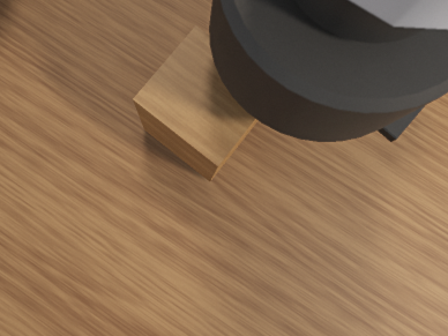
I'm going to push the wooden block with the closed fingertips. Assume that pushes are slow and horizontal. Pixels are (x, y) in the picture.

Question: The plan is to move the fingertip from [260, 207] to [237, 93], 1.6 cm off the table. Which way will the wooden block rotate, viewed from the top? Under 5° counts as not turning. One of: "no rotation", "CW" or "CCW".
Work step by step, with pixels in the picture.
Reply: In the picture, it goes mostly up.
The center of mass is at [203, 111]. Projected to the push's height, it's at [202, 118].
The push's line passes right of the center of mass.
Pushing up, right of the center of mass, turns it counterclockwise.
Answer: CCW
